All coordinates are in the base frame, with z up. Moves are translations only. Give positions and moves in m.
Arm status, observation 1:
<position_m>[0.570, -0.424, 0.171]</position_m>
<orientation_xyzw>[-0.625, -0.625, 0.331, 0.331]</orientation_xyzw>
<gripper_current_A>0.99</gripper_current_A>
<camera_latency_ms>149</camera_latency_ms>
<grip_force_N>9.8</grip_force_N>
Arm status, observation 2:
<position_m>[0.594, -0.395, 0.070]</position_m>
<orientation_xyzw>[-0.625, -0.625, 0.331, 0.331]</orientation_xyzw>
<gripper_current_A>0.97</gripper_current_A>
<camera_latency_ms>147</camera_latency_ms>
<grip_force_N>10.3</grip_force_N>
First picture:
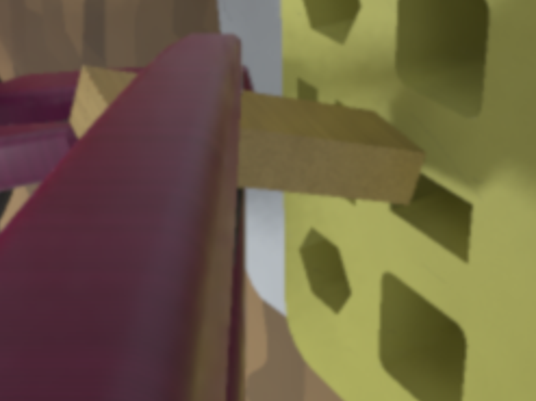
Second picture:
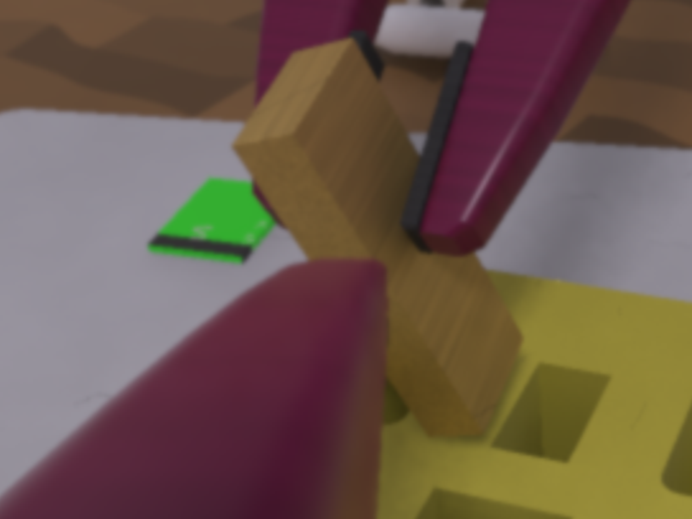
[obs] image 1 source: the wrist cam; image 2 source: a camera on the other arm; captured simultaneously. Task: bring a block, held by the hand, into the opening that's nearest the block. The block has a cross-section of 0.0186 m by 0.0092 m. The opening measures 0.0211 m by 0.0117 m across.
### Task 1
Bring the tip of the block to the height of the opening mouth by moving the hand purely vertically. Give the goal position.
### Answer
[0.594, -0.395, 0.065]

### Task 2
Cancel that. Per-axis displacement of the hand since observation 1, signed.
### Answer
[0.024, 0.029, -0.101]

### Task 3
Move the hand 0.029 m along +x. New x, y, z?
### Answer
[0.623, -0.395, 0.070]

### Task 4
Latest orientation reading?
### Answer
[-0.625, -0.625, 0.331, 0.331]
